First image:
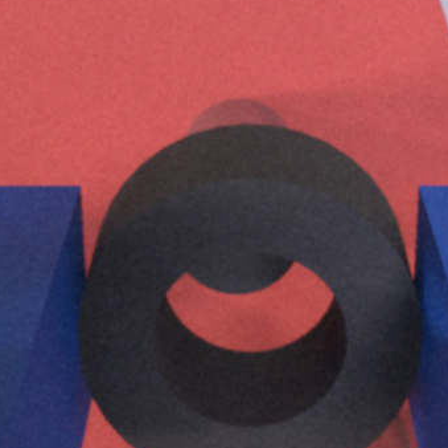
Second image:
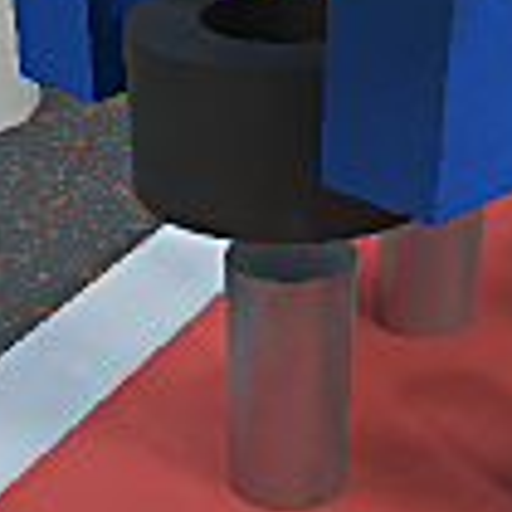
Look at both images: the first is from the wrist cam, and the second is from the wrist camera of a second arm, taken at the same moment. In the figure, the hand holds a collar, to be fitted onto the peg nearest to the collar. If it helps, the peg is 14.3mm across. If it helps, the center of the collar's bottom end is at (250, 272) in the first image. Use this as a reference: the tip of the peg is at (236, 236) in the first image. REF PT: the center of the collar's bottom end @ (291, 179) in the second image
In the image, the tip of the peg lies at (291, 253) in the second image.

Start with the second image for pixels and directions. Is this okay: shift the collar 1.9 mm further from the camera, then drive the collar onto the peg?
Not yet. That move goes the wrong way. Shift the collar 1.9 mm nearer to the camera. Then push it straight on.
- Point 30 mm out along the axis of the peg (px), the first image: (234, 360)
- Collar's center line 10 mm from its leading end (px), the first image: (249, 312)
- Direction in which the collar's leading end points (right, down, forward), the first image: [0.00, -0.43, 0.90]
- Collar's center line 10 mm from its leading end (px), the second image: (292, 81)
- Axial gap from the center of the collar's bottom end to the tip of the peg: 7.3 mm
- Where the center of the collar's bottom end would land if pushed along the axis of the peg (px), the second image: (289, 245)
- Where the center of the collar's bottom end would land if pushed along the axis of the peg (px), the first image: (250, 246)
